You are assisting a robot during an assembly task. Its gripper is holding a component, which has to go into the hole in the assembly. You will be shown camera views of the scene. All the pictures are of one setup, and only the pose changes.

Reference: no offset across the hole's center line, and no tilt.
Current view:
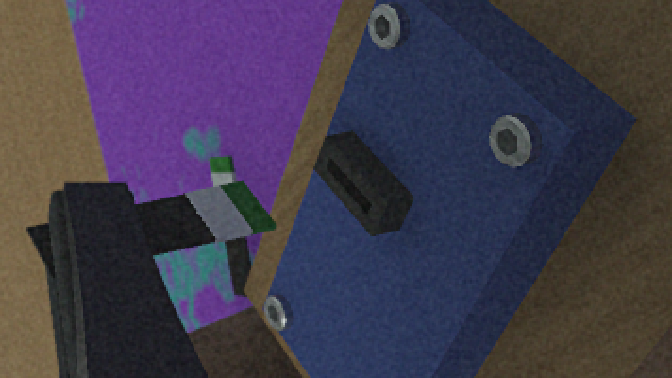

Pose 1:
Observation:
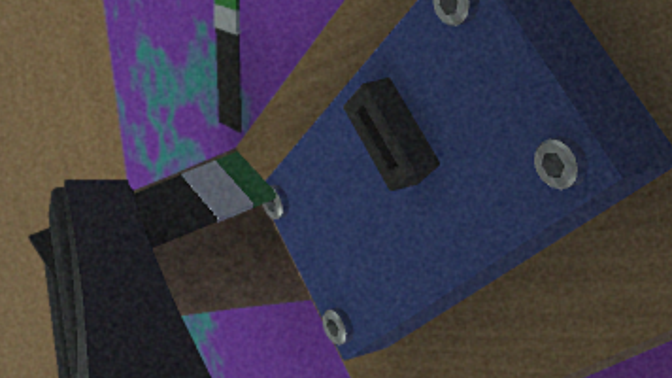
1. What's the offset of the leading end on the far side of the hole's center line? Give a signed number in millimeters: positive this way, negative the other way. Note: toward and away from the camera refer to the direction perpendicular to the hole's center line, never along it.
-1.8
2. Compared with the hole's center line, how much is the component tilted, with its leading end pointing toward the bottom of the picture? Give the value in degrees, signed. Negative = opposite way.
-7
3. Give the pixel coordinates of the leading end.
[256, 174]
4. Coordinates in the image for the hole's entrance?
[375, 137]

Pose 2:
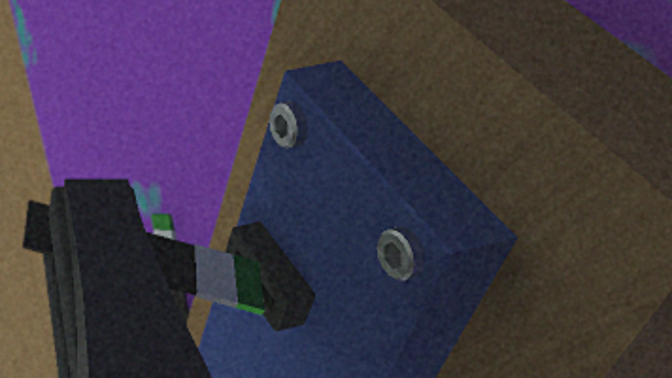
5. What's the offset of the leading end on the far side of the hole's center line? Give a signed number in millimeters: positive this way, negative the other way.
-7.3
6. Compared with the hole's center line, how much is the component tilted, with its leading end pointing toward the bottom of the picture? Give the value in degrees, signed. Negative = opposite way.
28
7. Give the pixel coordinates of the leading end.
[260, 287]
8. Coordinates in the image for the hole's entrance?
[252, 278]

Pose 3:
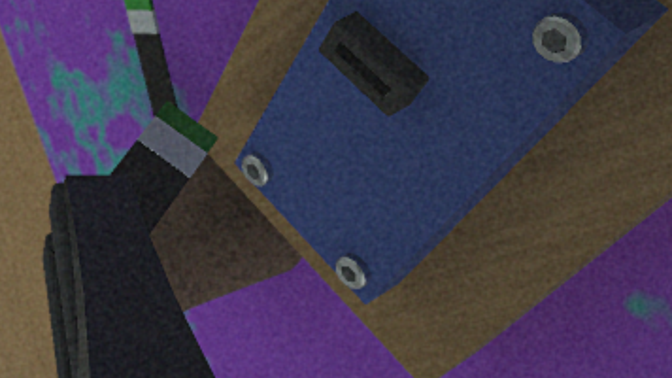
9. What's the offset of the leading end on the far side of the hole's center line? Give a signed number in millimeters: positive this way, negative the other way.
8.9
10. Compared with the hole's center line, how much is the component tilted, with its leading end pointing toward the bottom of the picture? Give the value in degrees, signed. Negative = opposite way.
-20
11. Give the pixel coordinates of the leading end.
[191, 120]
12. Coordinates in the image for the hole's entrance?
[360, 69]
